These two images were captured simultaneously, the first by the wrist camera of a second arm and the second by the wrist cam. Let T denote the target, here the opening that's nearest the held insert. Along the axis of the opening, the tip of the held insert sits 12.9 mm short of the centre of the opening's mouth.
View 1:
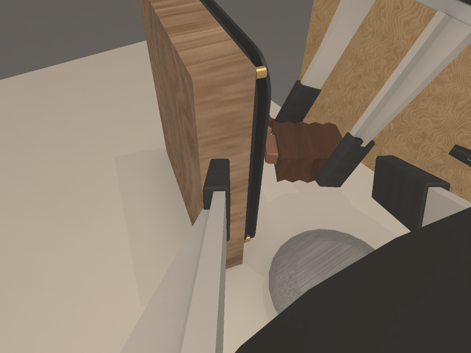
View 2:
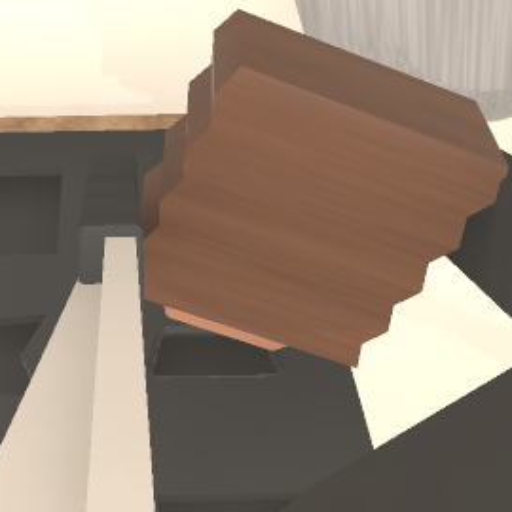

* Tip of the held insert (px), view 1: [264, 149]
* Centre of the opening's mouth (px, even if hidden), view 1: [245, 157]
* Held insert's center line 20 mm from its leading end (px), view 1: [295, 150]
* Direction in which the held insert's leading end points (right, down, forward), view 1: [-1.00, -0.02, -0.03]
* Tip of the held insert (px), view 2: [220, 315]
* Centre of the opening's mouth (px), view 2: [213, 350]
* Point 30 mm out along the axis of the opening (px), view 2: [224, 231]
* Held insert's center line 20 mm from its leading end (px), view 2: [273, 234]
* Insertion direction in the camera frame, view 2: [0.01, 0.76, 0.65]
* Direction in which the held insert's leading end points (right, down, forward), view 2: [-0.34, 0.73, 0.60]
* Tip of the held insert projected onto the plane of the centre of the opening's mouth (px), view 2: [216, 362]
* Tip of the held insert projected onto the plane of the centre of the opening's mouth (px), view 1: [246, 154]

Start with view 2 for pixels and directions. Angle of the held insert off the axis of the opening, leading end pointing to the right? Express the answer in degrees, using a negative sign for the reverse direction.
-20.1

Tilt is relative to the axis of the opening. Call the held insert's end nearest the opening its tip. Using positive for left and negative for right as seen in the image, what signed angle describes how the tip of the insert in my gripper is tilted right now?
20.1°

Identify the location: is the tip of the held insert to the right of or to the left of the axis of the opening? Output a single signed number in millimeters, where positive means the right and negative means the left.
0.7

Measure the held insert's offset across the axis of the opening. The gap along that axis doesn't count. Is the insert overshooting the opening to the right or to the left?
right

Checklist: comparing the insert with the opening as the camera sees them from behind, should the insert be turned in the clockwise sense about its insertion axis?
No

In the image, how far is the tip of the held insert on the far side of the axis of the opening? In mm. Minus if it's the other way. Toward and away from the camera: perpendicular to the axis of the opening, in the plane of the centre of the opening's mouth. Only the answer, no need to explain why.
-2.8

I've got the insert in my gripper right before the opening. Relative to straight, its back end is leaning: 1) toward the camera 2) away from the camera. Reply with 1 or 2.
2

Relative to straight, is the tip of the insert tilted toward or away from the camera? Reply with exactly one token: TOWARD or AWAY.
TOWARD

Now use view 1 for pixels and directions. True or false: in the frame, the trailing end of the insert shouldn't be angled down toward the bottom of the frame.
True

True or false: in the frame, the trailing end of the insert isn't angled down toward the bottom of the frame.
False
